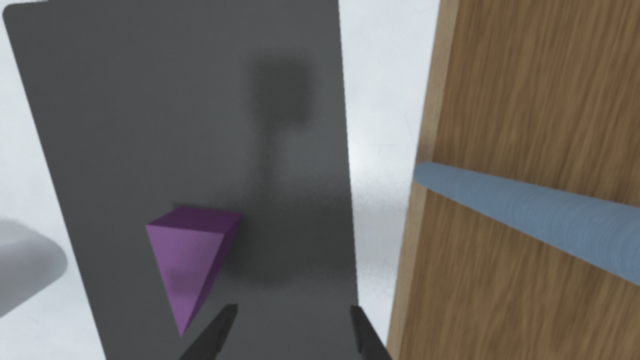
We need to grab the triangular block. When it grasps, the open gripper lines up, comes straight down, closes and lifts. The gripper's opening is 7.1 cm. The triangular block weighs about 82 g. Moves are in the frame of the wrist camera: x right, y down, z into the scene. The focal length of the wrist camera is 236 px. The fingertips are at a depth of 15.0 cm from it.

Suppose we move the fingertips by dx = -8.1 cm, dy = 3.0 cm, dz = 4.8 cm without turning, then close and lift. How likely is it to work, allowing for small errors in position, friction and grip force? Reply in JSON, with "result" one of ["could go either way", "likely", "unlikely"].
{"result": "could go either way"}

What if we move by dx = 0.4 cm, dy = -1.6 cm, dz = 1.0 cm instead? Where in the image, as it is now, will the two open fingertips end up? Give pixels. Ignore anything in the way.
(249, 275) and (354, 277)

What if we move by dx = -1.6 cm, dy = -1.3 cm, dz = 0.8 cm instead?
(218, 281) and (325, 283)

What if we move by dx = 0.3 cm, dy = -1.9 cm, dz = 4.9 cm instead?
(261, 253) and (346, 255)
